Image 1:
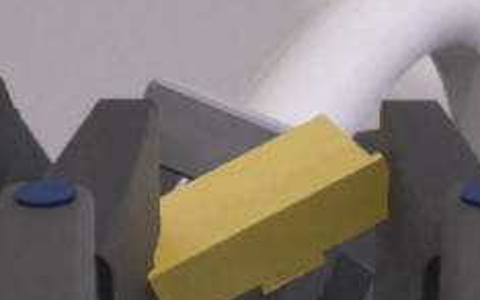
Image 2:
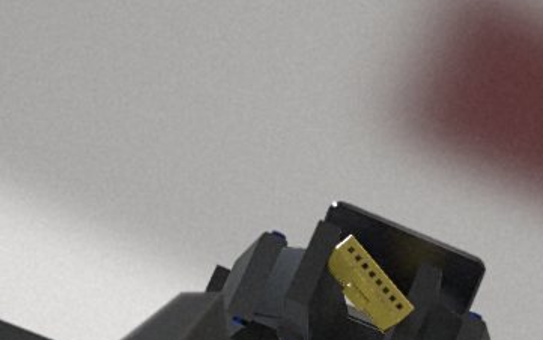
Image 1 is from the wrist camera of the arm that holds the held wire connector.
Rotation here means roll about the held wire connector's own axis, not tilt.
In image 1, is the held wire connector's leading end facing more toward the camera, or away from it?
away

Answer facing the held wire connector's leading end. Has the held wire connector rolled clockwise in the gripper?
yes
